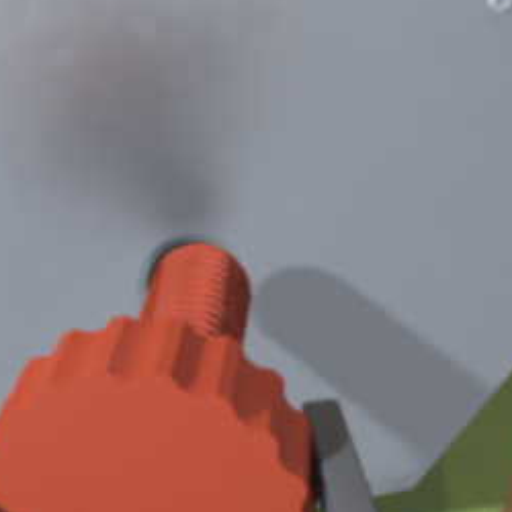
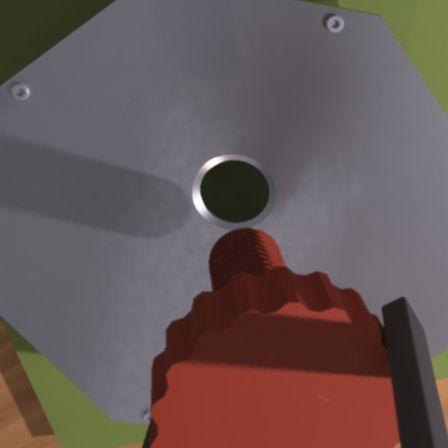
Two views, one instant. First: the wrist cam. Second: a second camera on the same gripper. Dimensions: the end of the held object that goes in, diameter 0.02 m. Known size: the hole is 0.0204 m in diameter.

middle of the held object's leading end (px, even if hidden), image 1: (202, 288)
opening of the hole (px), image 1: (193, 286)
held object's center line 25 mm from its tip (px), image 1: (185, 347)
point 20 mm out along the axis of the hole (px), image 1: (200, 326)
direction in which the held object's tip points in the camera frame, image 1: [0.19, -0.37, 0.91]
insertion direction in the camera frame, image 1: [0.00, -0.36, 0.93]
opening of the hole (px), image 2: (234, 193)
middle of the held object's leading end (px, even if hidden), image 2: (244, 260)
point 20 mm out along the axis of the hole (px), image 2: (228, 222)
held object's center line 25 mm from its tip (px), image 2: (254, 299)
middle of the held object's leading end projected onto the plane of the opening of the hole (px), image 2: (250, 221)
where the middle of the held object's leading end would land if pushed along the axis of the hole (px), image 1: (193, 242)
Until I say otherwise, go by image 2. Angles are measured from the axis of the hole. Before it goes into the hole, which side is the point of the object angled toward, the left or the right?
It's angled toward the left.
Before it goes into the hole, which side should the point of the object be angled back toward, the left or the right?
It should be angled back toward the right.
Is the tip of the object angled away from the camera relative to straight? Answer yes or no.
yes
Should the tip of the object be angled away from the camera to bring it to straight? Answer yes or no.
no
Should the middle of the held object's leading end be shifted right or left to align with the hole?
left
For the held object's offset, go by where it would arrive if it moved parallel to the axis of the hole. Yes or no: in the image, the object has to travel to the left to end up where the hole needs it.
Yes
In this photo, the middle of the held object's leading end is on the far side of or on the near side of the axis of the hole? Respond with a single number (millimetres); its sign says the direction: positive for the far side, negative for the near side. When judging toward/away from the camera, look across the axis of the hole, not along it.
8.4
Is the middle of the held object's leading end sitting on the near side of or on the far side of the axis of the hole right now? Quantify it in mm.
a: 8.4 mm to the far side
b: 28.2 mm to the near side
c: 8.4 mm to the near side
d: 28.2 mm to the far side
a
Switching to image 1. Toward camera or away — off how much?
10.2 mm toward the camera.
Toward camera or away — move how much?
10.2 mm away from the camera.
